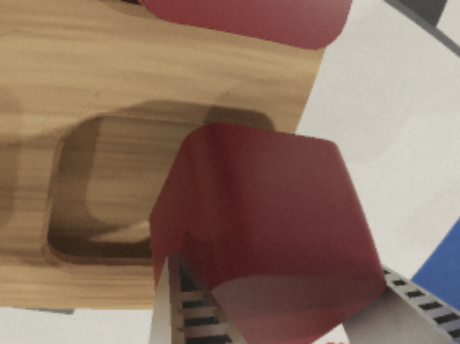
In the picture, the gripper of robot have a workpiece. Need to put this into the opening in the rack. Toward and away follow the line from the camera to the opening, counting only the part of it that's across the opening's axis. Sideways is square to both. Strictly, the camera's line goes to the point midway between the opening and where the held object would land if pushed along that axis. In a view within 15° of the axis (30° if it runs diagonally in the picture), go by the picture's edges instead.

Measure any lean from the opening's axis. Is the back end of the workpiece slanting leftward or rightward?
It slants leftward.
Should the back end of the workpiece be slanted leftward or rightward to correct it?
It should be slanted rightward.
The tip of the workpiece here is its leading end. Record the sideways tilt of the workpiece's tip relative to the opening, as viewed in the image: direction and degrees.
Right, 13.0°
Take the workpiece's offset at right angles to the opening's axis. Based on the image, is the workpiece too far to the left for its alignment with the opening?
No
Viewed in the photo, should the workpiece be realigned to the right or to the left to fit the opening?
Left
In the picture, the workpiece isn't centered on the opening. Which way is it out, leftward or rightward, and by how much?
Rightward, 24 mm
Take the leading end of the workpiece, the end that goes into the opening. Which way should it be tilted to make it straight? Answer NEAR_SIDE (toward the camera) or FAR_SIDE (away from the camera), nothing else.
FAR_SIDE
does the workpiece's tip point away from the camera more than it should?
no
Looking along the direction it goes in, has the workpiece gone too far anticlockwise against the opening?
Yes
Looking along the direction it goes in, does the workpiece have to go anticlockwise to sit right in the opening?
No
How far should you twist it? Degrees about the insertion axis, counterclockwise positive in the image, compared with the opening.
-2.1
